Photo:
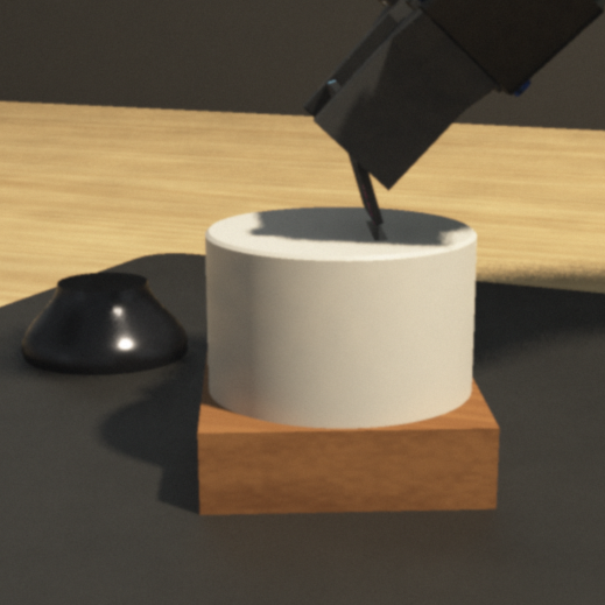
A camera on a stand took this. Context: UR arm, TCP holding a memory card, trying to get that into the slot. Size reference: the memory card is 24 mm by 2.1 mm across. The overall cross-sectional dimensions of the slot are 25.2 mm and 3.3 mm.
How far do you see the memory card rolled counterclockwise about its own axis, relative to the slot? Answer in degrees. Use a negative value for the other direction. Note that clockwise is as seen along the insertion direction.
2
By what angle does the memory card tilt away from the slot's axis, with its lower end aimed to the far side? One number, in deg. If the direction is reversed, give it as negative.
4
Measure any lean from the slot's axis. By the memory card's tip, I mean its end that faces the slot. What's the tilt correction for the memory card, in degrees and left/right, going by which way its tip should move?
17° left
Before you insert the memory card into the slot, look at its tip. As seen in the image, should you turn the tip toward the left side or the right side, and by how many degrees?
The left side, 17 degrees
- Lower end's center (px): [373, 214]
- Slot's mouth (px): [376, 230]
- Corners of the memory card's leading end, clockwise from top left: [363, 206], [371, 204], [383, 223], [375, 226]
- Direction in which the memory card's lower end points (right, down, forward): [0.28, 0.90, 0.34]
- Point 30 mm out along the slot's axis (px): [378, 104]
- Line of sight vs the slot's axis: 79°
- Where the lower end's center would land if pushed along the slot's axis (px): [373, 229]
